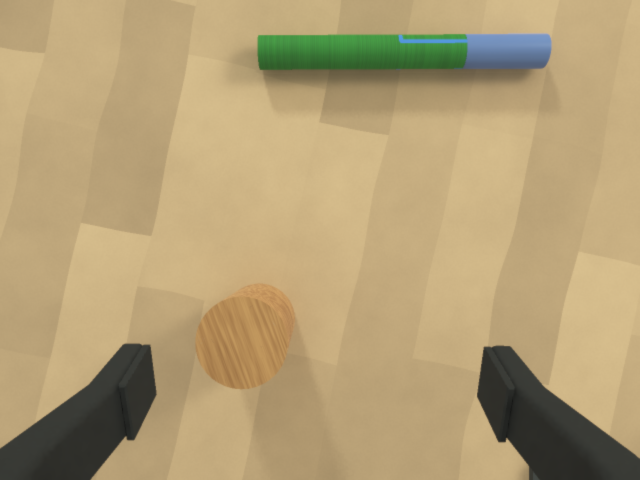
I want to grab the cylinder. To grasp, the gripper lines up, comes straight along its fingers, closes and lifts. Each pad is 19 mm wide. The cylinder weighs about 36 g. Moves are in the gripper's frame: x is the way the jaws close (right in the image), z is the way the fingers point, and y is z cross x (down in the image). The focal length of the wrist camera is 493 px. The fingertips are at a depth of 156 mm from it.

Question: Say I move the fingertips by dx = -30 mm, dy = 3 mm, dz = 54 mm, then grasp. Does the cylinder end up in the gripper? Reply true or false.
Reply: true
